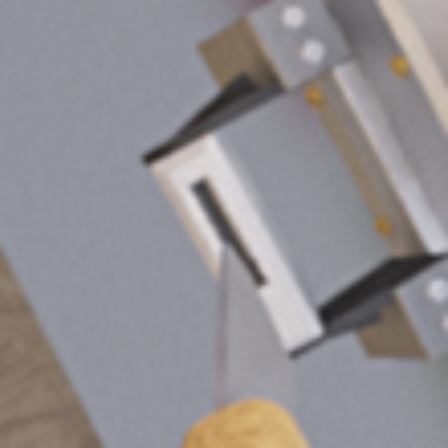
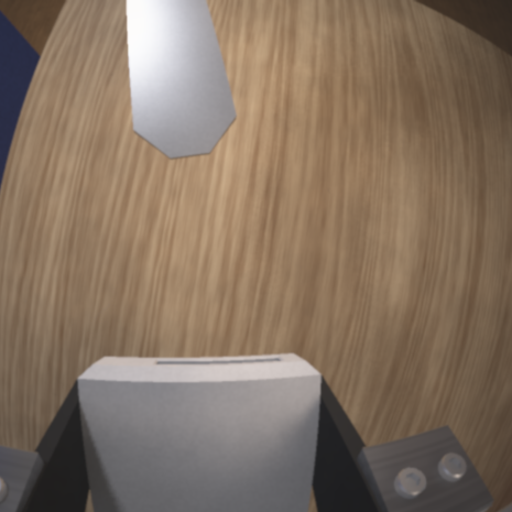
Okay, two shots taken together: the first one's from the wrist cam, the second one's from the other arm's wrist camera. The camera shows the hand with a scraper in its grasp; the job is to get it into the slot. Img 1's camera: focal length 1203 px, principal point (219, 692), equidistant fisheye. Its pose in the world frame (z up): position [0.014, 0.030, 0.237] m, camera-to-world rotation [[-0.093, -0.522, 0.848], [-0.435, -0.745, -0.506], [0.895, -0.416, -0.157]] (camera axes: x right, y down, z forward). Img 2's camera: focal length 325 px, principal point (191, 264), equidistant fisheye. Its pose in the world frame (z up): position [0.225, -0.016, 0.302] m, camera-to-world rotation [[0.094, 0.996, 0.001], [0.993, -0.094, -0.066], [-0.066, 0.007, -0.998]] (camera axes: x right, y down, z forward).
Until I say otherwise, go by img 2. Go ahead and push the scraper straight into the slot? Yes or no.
No. Swing the scraper's tail end 6.6 deg right and 2.3 deg toward the camera, pivoting on its leading end. Move the scraper 4.8 mm right and 3.3 mm away from the camera. Then push it straight in.
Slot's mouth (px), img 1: (228, 235)
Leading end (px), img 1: (255, 289)
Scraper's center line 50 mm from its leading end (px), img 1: (262, 416)
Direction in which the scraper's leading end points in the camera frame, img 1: [0.01, -0.61, 0.79]
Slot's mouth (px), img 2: (219, 361)
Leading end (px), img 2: (190, 156)
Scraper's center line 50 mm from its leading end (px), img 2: (166, 6)
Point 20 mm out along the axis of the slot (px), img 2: (217, 259)
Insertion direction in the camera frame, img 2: [0.02, 1.00, -0.09]
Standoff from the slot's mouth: 40.5 mm
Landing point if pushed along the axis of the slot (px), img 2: (193, 365)
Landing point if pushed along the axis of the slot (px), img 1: (255, 249)
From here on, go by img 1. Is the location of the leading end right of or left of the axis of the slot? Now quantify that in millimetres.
Right, 5.2 mm
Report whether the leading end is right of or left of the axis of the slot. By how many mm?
Right, 5.2 mm
